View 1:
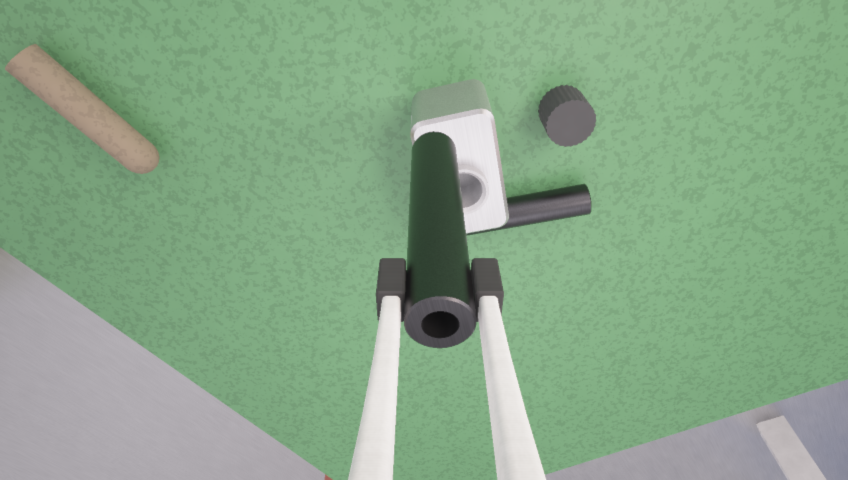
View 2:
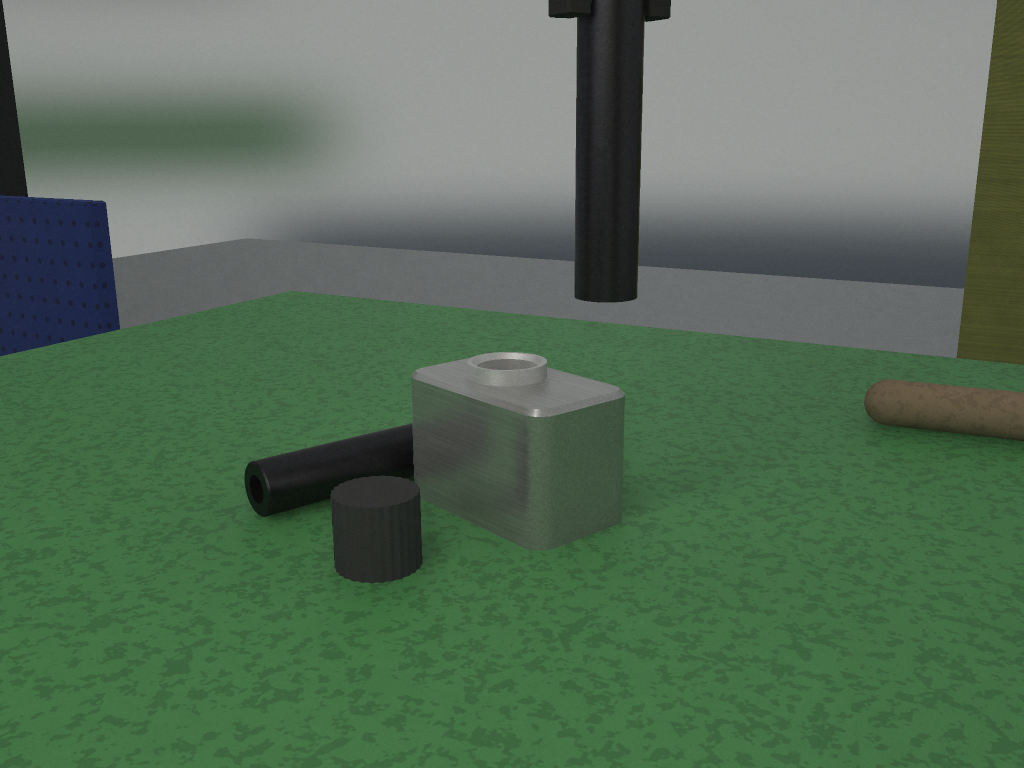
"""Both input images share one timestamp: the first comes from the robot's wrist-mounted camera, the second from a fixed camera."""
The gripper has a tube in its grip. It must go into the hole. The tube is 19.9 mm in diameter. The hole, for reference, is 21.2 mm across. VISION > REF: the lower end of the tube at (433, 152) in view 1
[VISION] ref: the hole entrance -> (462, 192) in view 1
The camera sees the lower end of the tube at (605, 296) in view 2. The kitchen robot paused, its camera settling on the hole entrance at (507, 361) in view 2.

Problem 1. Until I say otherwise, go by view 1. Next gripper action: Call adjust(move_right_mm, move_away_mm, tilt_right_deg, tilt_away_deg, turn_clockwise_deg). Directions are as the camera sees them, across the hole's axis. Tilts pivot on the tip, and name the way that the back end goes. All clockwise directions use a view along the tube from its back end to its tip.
adjust(12.2, 38.3, 0, 0, 0)
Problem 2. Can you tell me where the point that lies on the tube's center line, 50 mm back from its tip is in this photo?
(436, 213)
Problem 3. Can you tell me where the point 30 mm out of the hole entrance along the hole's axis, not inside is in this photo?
(466, 224)
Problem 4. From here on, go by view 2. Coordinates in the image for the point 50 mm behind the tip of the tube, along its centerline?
(608, 133)
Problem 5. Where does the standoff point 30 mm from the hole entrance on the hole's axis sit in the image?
(506, 275)
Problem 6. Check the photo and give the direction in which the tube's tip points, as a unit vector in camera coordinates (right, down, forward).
[0.01, 0.97, 0.26]
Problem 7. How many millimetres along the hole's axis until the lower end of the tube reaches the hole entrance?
26.9 mm
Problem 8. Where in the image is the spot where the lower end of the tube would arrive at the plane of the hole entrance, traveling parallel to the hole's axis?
(604, 379)
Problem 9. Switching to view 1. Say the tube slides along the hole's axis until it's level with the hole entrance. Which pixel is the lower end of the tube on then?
(433, 127)
